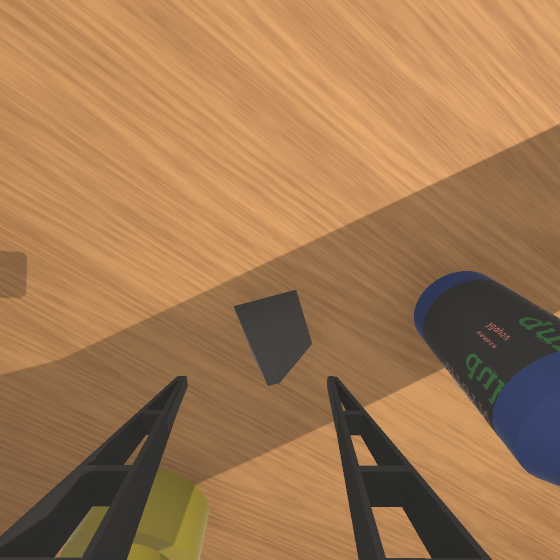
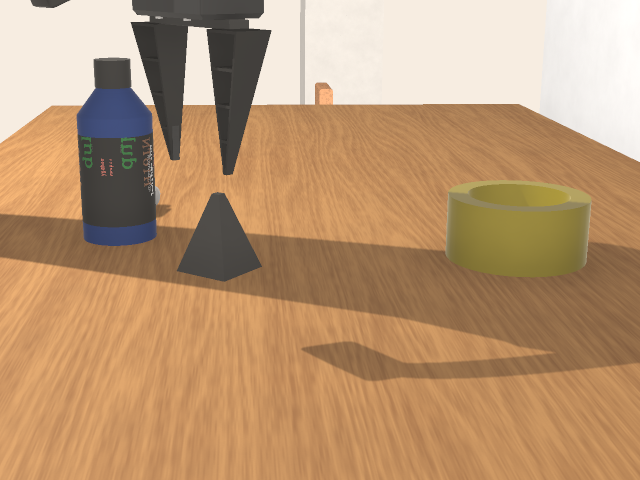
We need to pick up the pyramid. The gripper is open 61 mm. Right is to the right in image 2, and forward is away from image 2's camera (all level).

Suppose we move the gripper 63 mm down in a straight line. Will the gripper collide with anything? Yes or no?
No
